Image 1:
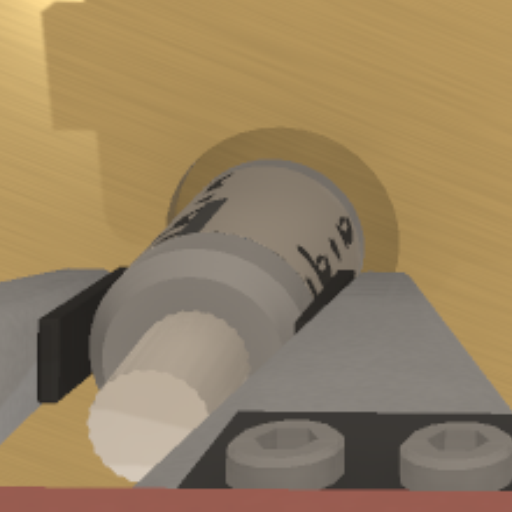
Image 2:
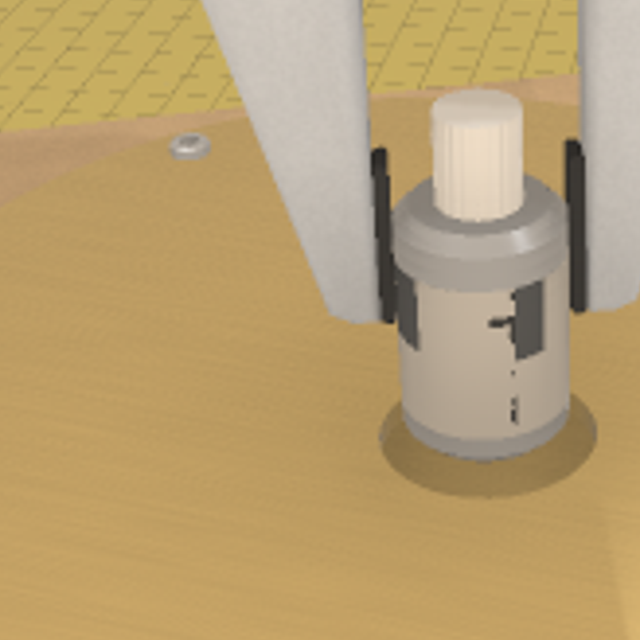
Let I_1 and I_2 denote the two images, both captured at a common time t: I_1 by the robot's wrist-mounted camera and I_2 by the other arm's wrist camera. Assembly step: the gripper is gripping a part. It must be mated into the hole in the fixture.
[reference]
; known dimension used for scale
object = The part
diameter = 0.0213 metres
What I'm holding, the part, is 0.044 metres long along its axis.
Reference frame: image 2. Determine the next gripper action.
It's lined up and straight, so guide it straight in.
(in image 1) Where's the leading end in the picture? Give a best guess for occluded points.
(278, 239)
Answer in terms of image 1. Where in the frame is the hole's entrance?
(282, 240)
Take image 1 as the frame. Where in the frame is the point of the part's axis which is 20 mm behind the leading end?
(230, 309)
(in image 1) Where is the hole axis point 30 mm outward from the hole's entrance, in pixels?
(206, 351)
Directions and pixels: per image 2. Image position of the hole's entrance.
(488, 432)
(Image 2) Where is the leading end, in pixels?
(486, 422)
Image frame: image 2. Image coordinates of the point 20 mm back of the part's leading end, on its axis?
(482, 289)
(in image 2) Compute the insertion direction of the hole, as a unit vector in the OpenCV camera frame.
[0.03, 0.82, 0.57]
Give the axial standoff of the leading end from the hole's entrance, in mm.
1.3
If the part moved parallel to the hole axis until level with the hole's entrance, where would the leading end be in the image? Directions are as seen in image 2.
(486, 430)
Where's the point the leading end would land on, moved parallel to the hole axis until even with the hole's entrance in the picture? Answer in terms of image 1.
(281, 235)
